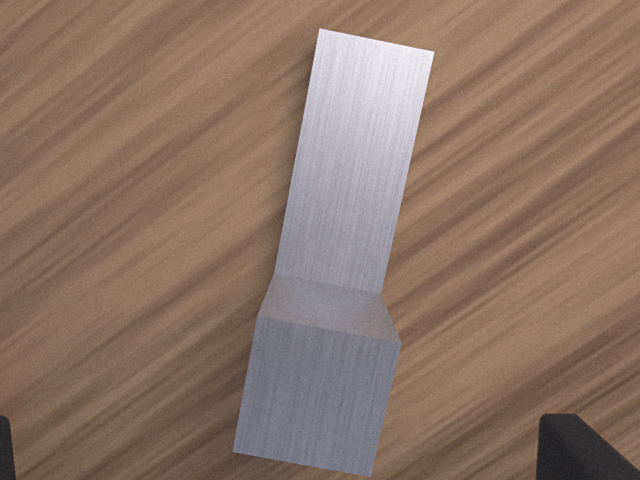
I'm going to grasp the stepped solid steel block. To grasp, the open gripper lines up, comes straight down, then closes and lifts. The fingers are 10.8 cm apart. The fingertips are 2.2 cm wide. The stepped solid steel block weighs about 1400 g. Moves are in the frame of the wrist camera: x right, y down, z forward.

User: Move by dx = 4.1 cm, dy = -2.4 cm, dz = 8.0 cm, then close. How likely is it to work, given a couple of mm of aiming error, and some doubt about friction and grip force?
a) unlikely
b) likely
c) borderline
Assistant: c

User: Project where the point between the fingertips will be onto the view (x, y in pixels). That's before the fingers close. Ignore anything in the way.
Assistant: [409, 301]

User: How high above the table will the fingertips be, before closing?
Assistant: 2.8 cm

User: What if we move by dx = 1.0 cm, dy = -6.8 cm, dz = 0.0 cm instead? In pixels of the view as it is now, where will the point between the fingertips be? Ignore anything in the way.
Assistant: [325, 134]

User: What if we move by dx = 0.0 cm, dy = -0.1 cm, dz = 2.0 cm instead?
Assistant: [281, 424]

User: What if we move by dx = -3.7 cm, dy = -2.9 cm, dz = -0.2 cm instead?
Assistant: [92, 322]

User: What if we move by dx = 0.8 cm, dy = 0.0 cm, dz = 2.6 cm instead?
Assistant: [313, 421]

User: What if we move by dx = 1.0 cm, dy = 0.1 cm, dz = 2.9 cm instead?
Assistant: [323, 422]
